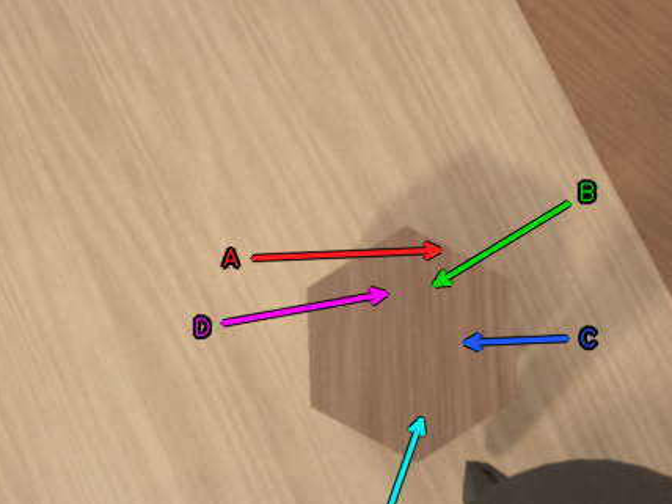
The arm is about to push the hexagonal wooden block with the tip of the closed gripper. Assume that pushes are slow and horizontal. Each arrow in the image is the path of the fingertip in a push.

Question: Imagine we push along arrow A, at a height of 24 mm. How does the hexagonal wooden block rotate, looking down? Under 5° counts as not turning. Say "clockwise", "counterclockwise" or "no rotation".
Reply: clockwise
